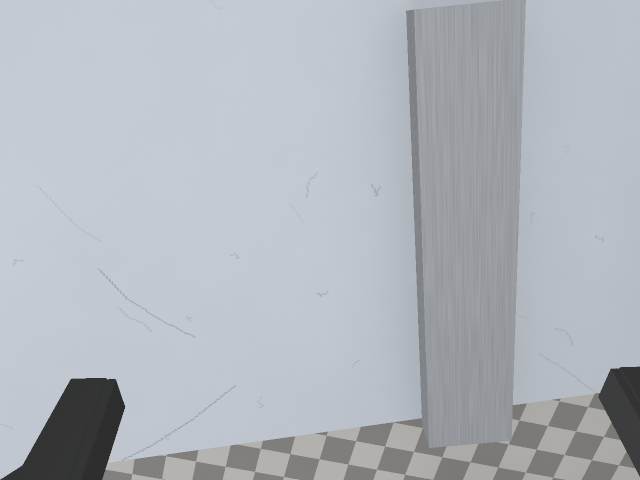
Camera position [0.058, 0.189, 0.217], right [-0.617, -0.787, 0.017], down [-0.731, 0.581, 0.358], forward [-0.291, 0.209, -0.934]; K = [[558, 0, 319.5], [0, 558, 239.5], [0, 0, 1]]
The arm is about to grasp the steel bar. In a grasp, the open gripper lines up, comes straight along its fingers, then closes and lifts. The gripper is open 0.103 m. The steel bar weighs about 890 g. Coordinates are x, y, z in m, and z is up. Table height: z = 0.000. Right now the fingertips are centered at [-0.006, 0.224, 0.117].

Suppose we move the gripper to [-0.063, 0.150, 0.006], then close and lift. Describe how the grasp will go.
A finger hits the steel bar on the way in.
